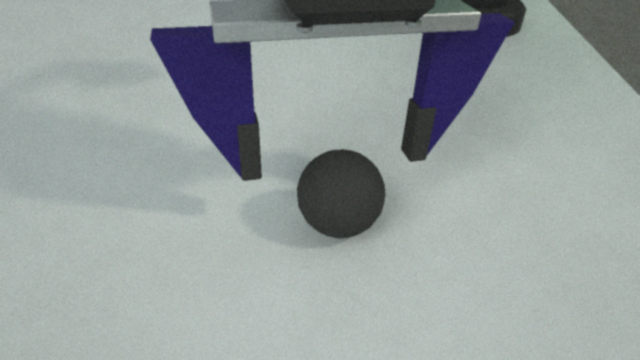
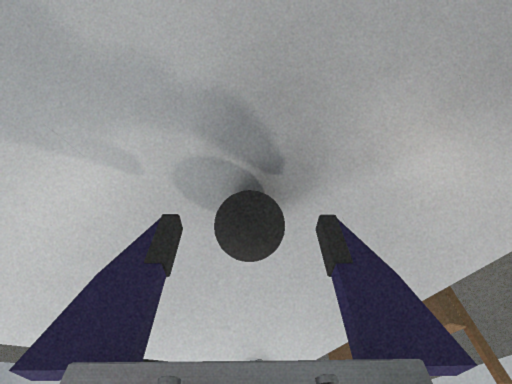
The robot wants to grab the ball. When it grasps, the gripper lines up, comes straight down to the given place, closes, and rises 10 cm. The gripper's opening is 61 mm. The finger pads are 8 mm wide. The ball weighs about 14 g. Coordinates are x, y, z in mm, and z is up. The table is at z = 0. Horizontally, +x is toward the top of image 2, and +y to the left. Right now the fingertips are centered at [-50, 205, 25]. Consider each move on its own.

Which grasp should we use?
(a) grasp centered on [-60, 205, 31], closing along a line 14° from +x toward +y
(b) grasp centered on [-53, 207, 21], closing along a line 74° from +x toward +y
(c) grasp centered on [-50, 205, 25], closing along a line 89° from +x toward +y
(b)
